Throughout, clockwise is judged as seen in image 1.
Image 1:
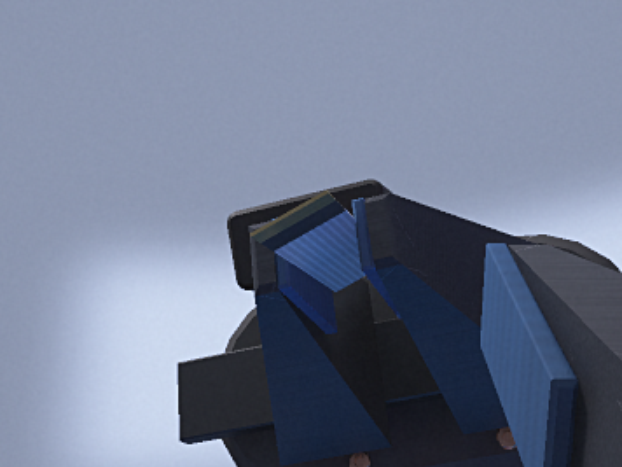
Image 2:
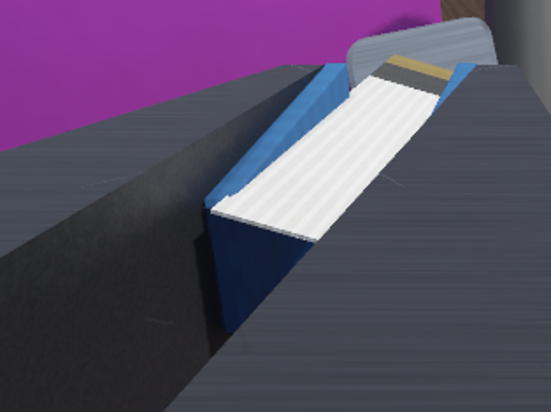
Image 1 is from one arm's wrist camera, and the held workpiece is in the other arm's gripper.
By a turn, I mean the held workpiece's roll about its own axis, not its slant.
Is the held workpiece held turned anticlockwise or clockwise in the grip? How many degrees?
Anticlockwise, 17.1°
